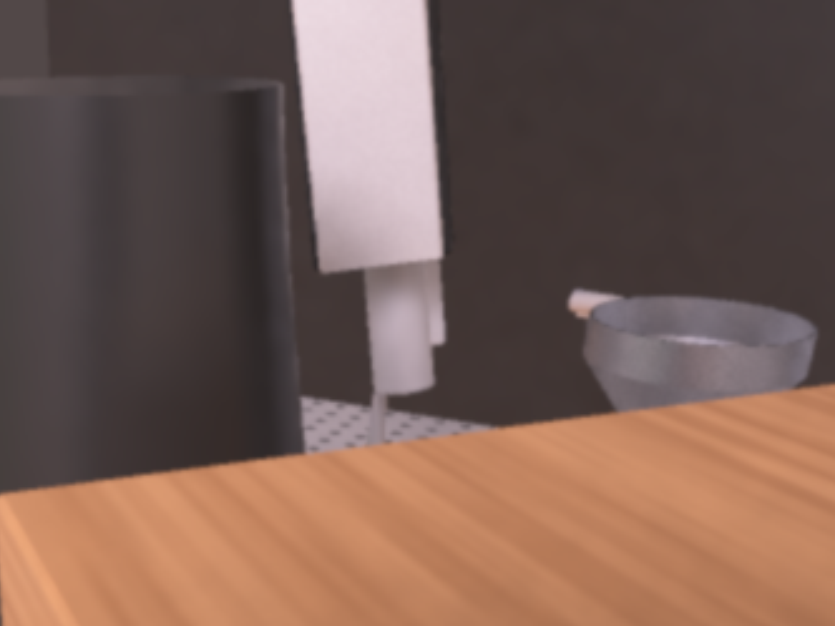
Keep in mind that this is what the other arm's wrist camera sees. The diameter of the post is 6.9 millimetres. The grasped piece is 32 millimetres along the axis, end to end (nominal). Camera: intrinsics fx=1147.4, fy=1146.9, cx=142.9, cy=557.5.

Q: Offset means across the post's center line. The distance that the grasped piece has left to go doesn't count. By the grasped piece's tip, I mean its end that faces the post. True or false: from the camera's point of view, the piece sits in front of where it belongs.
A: True
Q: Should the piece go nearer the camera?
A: No
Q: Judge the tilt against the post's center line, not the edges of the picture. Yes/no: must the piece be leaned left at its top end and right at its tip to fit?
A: no
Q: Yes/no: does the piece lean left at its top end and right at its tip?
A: yes
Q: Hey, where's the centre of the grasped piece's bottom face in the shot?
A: [404, 388]
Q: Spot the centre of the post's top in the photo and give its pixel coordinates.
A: [379, 394]
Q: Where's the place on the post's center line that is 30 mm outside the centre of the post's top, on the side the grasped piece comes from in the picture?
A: [393, 217]
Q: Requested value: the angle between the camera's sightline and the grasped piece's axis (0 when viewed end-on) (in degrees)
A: 79.2 deg
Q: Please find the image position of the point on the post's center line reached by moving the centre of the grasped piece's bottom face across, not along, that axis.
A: [381, 373]
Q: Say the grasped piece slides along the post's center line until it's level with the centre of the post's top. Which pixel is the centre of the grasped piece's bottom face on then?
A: [402, 409]
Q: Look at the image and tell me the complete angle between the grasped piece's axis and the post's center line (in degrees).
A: 10.9 deg
